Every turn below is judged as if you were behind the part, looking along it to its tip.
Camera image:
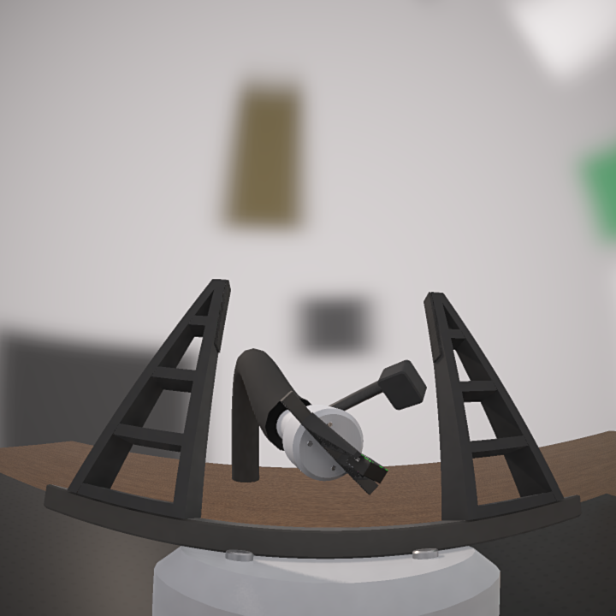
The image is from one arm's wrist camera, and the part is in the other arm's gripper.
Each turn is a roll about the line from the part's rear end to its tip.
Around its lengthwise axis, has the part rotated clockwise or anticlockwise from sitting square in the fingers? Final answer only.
Clockwise
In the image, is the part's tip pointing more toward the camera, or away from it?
Toward
